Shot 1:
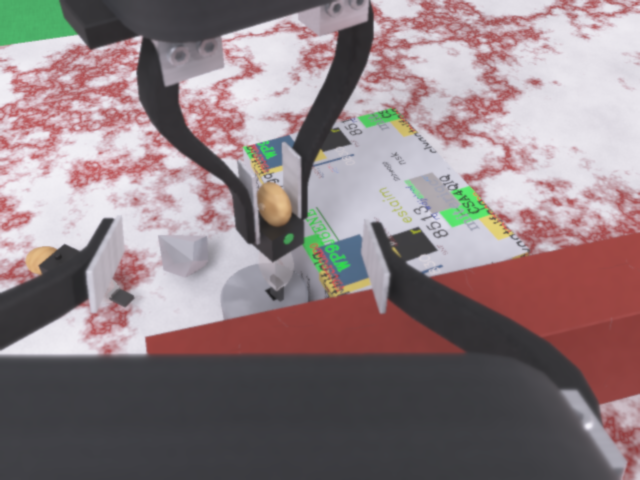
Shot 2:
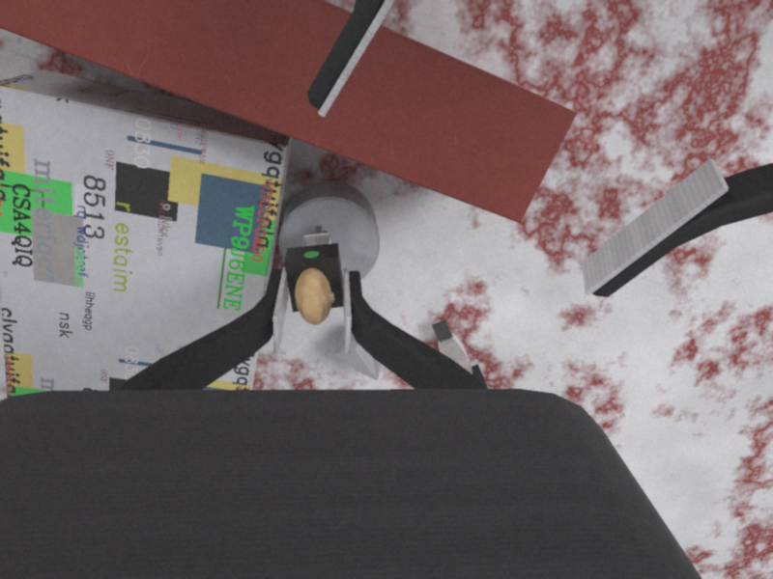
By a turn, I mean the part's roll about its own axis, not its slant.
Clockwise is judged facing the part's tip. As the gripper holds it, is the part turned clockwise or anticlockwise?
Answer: Clockwise

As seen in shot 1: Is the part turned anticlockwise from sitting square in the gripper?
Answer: Yes
